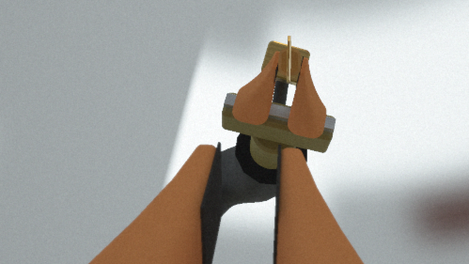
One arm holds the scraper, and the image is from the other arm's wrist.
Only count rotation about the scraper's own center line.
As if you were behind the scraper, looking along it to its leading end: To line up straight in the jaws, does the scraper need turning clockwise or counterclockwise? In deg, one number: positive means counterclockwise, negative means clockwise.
12
